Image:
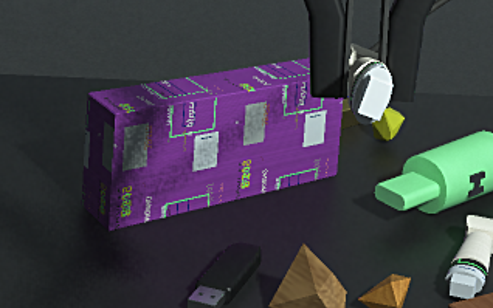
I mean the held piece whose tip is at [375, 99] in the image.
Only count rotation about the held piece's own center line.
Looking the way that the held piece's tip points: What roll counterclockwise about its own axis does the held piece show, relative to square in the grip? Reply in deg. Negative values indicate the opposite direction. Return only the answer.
18

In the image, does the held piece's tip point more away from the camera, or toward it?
Toward
